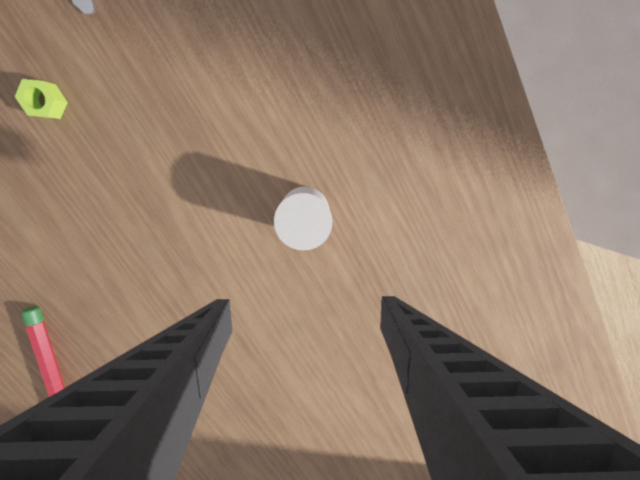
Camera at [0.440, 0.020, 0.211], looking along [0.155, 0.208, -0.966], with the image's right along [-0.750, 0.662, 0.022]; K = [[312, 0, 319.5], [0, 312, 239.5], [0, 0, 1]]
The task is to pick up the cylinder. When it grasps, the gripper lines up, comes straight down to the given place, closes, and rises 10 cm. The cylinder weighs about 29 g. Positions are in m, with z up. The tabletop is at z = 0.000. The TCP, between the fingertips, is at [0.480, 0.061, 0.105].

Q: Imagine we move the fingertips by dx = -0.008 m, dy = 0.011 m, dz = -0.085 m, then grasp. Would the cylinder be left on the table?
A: Yes
